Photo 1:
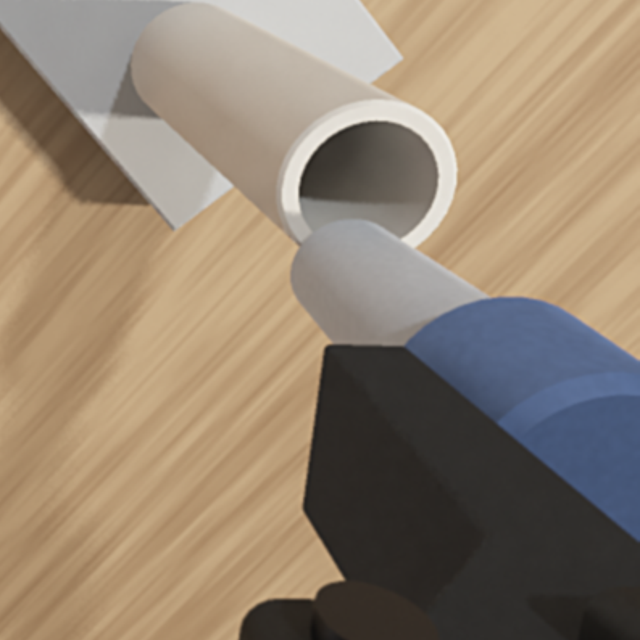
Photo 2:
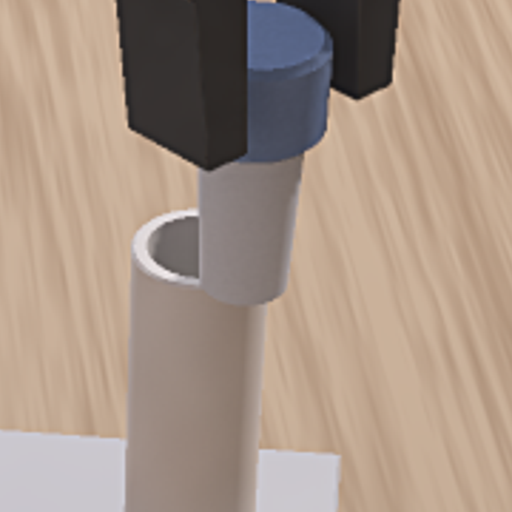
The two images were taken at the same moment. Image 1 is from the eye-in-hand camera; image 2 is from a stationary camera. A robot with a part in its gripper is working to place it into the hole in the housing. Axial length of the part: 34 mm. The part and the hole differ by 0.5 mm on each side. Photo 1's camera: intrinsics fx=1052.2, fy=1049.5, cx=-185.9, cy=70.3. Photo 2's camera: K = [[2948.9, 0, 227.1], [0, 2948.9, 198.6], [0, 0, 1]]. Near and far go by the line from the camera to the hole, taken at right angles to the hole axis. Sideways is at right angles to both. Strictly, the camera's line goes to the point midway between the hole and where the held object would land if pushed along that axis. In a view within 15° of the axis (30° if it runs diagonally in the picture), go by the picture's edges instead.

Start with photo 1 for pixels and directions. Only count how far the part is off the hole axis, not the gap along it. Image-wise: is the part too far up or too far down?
Too far down
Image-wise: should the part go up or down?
Up
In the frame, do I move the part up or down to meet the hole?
up
